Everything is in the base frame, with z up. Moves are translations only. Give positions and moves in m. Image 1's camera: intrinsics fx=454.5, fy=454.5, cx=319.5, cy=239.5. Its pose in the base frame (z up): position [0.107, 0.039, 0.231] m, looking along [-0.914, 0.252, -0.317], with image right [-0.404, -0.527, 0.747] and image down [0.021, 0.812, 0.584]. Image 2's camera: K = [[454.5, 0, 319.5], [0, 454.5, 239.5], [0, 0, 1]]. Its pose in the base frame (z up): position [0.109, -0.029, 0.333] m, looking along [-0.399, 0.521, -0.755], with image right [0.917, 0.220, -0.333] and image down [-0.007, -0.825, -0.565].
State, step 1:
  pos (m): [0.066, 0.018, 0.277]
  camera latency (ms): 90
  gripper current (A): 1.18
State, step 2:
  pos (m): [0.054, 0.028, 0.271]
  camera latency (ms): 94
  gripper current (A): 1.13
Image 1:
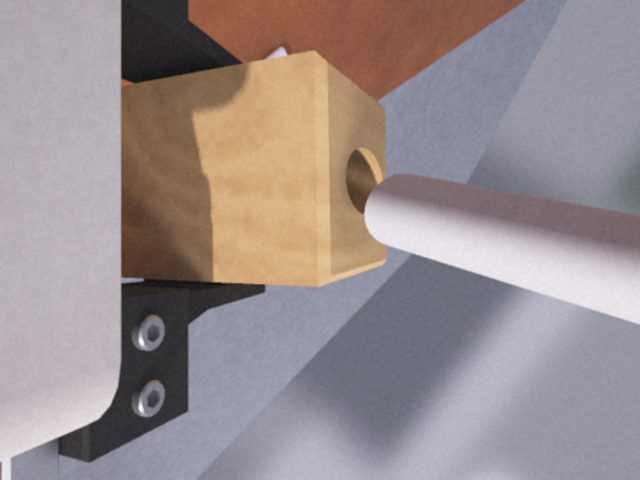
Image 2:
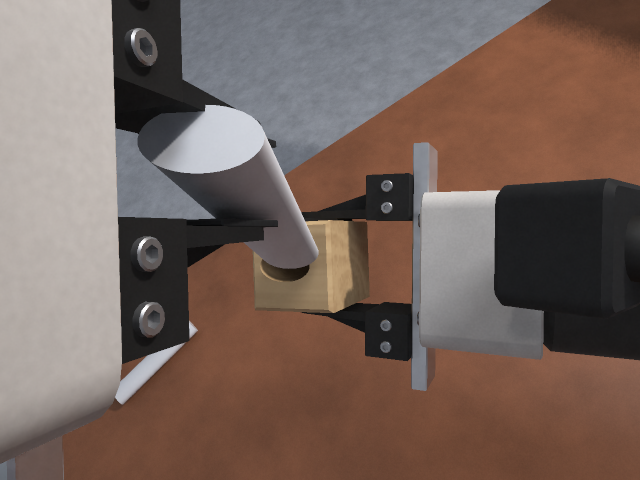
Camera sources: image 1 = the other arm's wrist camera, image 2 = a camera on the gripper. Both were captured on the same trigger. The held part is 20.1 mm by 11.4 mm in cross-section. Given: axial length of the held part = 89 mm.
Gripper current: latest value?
1.13 A
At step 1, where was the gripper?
[0.066, 0.018, 0.277]
